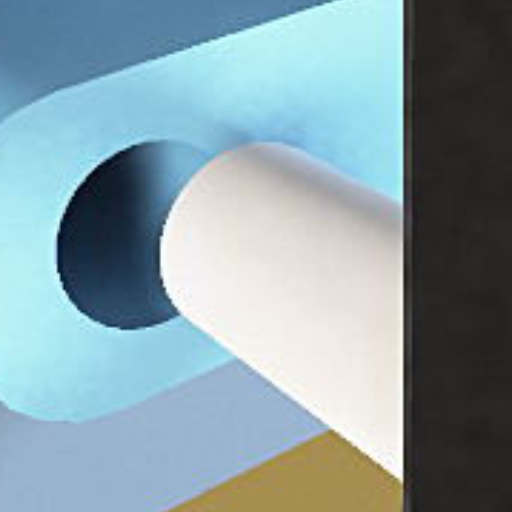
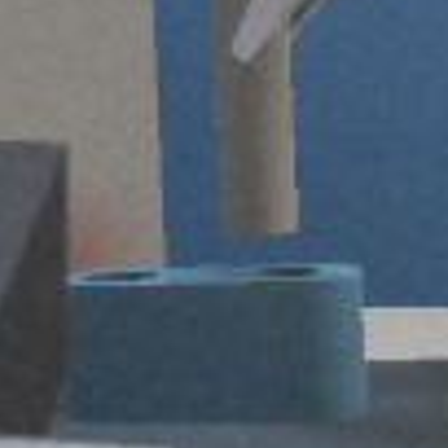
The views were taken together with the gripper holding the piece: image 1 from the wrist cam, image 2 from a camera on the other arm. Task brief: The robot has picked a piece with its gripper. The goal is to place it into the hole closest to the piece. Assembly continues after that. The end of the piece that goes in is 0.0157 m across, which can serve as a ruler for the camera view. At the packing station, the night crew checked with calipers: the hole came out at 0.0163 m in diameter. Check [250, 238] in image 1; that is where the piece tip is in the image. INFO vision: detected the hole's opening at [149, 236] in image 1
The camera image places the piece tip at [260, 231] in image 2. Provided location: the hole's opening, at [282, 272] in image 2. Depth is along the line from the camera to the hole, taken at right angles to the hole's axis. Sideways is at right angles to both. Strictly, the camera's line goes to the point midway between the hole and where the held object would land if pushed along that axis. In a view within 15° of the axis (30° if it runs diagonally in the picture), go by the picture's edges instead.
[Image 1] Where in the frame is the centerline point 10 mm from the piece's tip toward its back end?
[322, 283]
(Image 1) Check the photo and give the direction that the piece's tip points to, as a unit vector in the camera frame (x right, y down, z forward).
[-0.59, -0.27, 0.76]
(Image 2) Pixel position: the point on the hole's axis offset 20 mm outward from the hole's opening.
[278, 179]
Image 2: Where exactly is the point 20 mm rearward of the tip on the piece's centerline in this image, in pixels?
[256, 138]
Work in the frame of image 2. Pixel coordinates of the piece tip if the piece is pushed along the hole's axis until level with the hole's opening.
[262, 273]
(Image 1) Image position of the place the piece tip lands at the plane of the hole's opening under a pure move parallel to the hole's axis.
[194, 202]
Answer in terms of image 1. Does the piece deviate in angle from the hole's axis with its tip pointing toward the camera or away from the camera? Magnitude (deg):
0 degrees
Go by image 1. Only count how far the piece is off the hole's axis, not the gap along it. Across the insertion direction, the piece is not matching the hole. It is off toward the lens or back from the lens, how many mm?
Back from the lens, 1.7 mm.
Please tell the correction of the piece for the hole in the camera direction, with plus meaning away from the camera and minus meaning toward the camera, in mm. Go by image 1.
-1.7 mm
